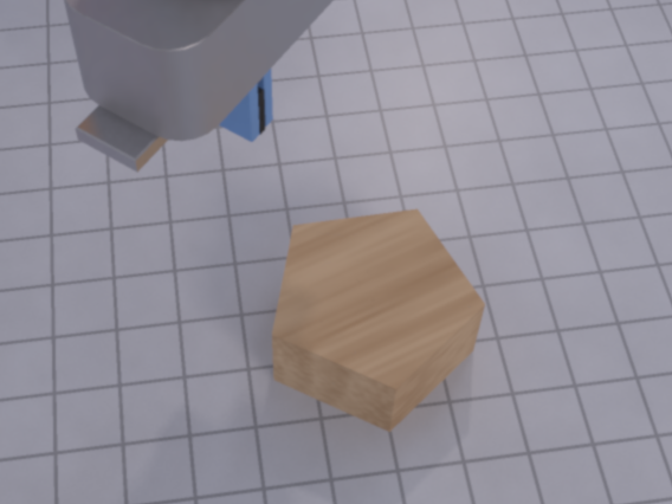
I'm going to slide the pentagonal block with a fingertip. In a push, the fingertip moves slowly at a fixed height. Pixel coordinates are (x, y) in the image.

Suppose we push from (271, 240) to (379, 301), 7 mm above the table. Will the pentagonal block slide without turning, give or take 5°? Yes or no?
No
